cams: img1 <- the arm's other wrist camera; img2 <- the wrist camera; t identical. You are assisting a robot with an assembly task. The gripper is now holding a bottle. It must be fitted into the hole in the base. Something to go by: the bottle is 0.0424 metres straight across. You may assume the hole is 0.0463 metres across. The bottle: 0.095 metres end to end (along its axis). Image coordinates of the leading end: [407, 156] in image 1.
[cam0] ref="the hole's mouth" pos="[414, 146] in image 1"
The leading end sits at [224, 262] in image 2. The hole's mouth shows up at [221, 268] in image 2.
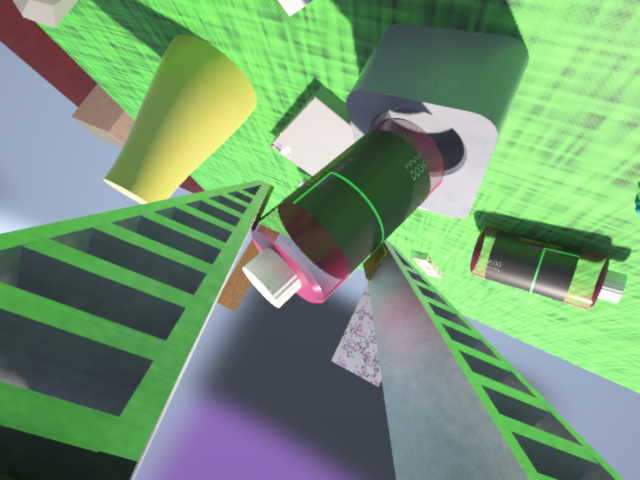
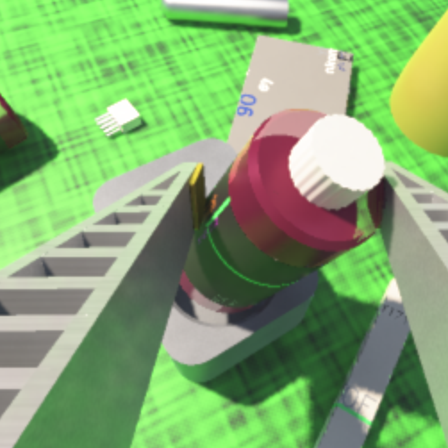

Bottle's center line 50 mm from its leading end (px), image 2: [273, 218]
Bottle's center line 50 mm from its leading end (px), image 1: [338, 217]
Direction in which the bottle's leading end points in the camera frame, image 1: [0.70, -0.63, 0.34]
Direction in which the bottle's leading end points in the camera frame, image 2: [-0.43, 0.38, 0.82]
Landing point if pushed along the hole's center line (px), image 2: [224, 268]

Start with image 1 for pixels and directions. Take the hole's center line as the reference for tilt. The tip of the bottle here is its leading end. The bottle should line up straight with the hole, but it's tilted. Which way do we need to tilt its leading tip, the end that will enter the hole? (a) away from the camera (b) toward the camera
b

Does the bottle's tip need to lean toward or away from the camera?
It needs to lean toward the camera.
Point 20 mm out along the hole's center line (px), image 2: [220, 249]
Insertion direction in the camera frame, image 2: [-0.09, 0.49, 0.87]
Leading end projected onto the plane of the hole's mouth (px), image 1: [413, 145]

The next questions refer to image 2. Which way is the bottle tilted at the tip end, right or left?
Left
